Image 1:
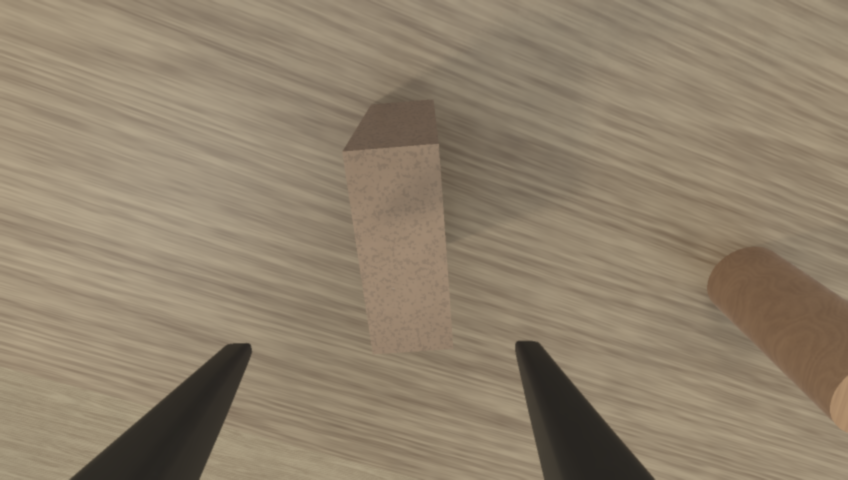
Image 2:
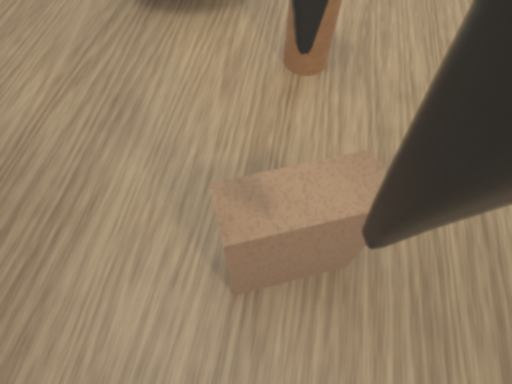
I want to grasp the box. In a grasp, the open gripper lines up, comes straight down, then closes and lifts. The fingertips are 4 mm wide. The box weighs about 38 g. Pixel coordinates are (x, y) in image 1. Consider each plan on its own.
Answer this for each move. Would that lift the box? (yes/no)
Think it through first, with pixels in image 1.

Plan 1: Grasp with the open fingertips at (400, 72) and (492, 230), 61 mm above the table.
Way in: clear.
The fingers overlap it by 22 mm from their tips.
They meet a corner or a slope.
That's too steep for friction to hold.
Answer: no

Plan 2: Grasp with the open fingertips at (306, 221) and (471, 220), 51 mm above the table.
Way in: clear.
The fingers overlap it by 32 mm from their tips.
Width at the pads: 29 mm
Once gripped, the pads press on it head-on.
Weight: about 38 g
Center of mass: (406, 211), 2 mm horizontally from the middle of where it's gripped
The pads can hold that.
Answer: yes

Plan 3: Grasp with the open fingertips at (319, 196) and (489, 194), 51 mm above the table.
Way in: clear.
The fingers overlap it by 31 mm from their tips.
Width at the pads: 27 mm
Once gripped, the pads press on it head-on.
Weight: about 38 g
Center of mass: (406, 211), 10 mm horizontally from the middle of where it's gripped
The pads can hold that.
Answer: yes
